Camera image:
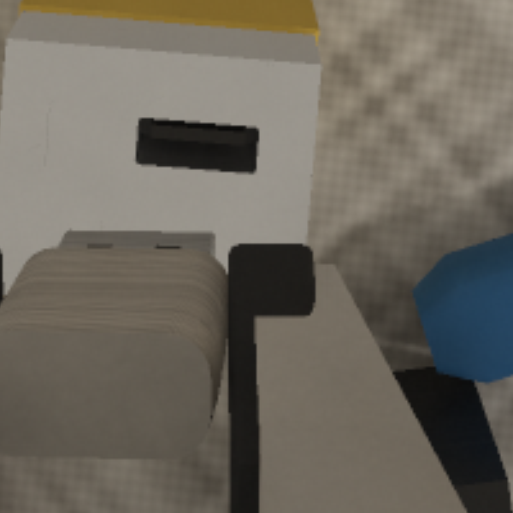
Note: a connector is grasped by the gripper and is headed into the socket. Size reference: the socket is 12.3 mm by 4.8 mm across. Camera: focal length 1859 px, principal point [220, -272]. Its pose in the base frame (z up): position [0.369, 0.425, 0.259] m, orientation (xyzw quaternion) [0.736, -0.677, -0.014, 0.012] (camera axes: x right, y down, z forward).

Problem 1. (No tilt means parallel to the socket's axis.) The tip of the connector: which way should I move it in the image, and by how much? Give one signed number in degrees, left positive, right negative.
3°
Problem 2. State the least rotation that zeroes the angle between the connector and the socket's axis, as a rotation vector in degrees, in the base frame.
[3, -3, 0]
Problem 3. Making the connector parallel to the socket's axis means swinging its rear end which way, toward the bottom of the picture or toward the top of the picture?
down
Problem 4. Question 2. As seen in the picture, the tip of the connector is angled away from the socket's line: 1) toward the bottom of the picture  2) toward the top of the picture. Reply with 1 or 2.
1
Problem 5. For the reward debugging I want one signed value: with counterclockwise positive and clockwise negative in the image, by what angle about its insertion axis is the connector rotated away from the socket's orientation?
5°
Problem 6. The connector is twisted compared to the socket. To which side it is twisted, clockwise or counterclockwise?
Counterclockwise
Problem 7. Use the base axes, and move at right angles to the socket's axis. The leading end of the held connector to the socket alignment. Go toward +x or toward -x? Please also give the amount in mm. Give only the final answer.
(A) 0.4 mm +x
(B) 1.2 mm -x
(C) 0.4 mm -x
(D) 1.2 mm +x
B
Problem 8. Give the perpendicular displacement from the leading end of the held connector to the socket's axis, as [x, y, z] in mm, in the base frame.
[-1.2, -4.0, 0.0]
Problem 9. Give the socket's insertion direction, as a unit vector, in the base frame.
[0.00, 0.00, -1.00]
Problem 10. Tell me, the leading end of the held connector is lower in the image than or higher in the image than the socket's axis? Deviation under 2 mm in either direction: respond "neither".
neither
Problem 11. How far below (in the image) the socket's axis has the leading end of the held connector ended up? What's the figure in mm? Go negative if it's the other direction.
-1.5
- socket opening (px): [197, 145]
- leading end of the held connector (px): [140, 258]
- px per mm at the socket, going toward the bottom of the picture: 9.8
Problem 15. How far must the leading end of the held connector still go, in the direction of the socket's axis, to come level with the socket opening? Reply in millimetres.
Can't tell exactly from nearly end-on: probably 31 to 51 mm. A look from the side would help.
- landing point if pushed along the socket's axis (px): [159, 130]
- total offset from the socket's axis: 4.2 mm
